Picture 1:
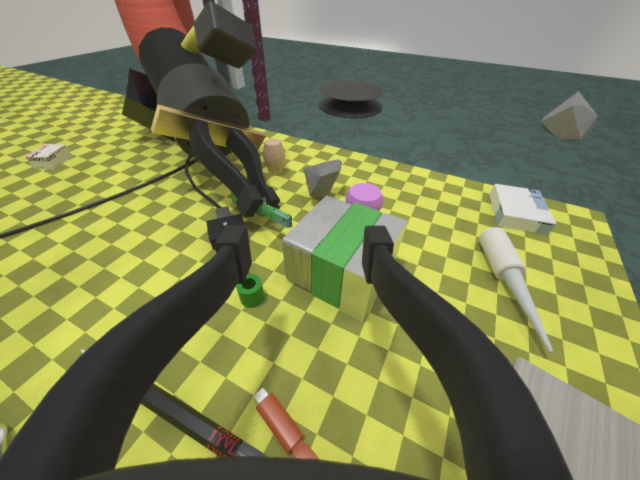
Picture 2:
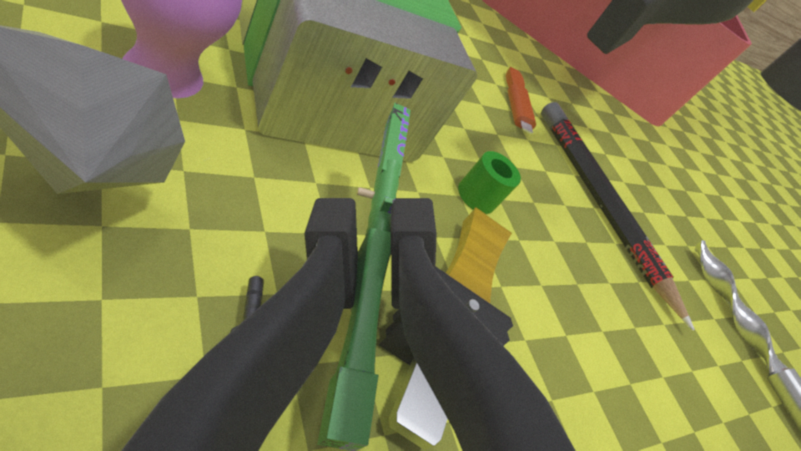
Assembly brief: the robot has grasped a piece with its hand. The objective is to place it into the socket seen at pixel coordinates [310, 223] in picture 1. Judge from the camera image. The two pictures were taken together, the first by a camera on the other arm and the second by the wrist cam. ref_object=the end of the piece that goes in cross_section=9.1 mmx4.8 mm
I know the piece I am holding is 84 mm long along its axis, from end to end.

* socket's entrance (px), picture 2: (367, 75)

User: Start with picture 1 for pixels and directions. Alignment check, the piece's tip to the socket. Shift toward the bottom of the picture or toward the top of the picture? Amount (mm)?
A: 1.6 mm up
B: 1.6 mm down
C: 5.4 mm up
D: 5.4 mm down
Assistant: C

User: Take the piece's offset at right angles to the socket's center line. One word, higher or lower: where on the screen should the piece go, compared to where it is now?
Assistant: higher
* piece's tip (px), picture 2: (398, 115)
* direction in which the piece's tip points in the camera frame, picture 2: [0.13, -0.86, 0.50]

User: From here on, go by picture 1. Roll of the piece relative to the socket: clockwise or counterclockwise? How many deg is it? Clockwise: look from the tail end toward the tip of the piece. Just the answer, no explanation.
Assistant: counterclockwise, 13°

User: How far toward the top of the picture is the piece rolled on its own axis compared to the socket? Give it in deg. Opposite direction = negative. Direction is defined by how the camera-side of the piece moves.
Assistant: 13
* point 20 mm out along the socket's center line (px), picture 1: (287, 213)

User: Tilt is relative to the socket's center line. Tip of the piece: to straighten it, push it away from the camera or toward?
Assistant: Away

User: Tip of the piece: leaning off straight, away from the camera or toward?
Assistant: Toward

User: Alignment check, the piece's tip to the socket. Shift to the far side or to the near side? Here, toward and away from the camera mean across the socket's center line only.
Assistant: far side

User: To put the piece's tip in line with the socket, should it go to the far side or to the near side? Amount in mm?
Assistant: far side, 4.2 mm
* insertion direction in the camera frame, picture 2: [-0.23, -0.81, 0.54]
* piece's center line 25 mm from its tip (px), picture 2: (385, 191)
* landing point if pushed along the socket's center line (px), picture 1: (305, 229)
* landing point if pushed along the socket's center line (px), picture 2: (387, 82)
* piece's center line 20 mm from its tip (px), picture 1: (274, 214)
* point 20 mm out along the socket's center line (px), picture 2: (382, 125)
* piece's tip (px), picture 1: (289, 222)
